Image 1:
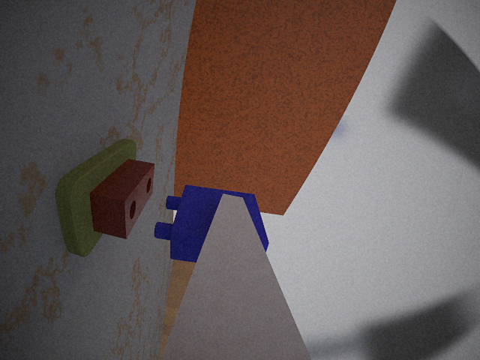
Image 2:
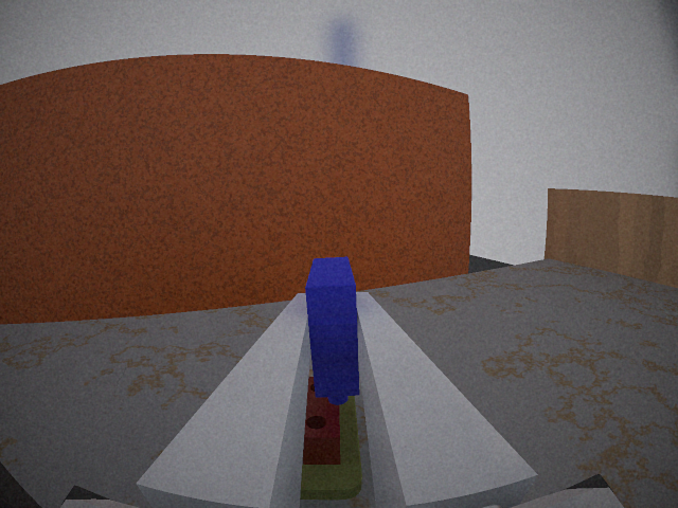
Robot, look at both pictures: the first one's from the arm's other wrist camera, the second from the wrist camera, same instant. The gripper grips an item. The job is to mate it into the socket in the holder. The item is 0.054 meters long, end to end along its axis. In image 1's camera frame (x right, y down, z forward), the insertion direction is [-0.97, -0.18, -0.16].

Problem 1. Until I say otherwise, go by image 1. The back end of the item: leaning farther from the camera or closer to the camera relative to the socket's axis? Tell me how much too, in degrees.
closer, 1 deg
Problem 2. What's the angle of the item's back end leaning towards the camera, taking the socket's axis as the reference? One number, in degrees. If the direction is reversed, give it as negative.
1
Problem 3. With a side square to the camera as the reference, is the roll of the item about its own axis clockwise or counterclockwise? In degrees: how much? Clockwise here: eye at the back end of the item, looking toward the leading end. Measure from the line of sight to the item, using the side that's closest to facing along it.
counterclockwise, 34 deg
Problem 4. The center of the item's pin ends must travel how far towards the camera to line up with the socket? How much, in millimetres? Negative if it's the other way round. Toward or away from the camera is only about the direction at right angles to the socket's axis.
5.9
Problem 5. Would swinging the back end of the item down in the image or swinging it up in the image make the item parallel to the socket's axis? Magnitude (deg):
down, 2 deg
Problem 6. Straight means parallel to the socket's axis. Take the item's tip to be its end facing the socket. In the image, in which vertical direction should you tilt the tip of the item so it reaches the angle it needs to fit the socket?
Up
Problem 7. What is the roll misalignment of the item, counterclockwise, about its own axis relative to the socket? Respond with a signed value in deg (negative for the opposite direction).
1
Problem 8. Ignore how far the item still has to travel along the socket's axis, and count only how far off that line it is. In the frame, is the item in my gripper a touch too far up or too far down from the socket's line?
down
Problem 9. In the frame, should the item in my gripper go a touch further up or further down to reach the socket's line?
up
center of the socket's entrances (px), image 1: (141, 196)
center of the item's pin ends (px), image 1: (161, 214)
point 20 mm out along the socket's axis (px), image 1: (177, 203)
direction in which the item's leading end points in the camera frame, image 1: [-0.98, -0.14, -0.15]
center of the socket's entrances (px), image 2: (317, 403)
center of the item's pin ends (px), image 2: (337, 382)
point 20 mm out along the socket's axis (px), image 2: (316, 368)
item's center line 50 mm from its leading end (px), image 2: (331, 278)
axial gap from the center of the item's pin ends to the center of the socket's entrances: 11.8 mm
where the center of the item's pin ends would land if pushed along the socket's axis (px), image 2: (337, 402)
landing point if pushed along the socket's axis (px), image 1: (141, 210)
